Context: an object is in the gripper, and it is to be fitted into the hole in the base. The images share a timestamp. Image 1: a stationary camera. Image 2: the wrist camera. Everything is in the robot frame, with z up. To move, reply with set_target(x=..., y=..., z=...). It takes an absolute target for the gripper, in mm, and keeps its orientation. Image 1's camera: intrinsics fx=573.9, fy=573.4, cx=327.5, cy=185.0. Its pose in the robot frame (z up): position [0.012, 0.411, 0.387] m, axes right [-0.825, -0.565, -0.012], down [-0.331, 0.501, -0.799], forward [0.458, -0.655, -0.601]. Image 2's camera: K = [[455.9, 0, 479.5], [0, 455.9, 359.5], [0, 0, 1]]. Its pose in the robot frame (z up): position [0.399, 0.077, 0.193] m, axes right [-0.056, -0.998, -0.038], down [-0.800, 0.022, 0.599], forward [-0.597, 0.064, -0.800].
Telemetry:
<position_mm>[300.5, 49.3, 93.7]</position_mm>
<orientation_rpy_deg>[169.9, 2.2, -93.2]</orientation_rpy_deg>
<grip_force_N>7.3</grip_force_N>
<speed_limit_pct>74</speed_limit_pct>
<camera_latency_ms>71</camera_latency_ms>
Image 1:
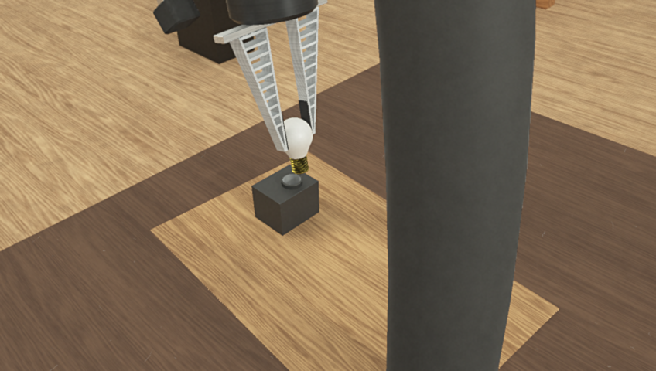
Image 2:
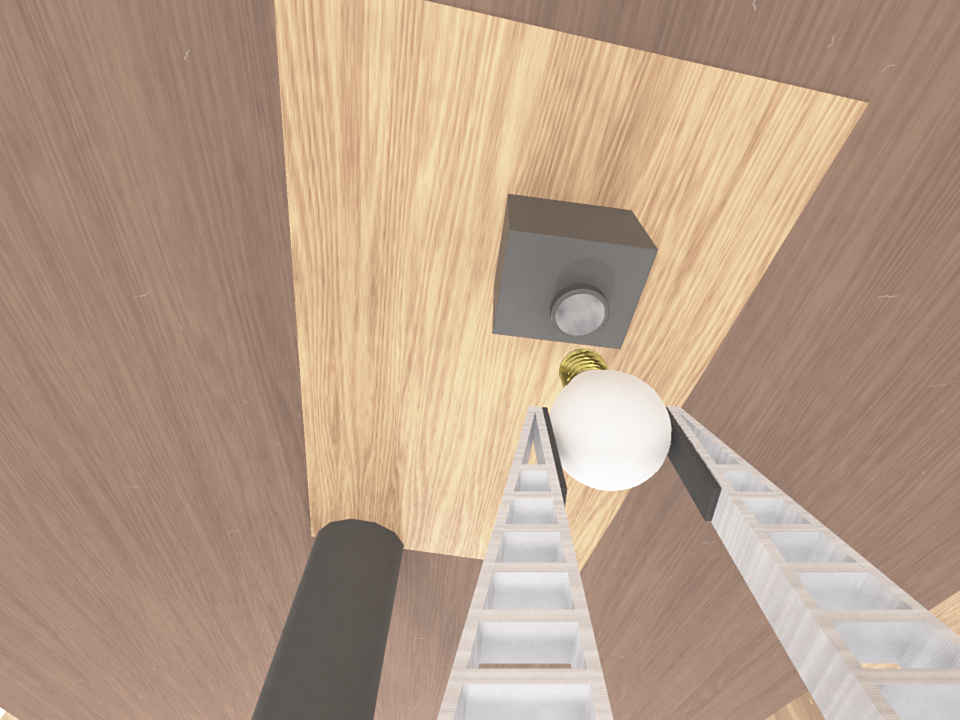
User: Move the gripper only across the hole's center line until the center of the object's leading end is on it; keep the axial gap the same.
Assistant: set_target(x=312.9, y=48.5, z=93.7)
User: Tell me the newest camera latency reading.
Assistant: 71 ms
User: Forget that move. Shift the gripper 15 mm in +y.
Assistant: set_target(x=300.5, y=64.3, z=93.7)
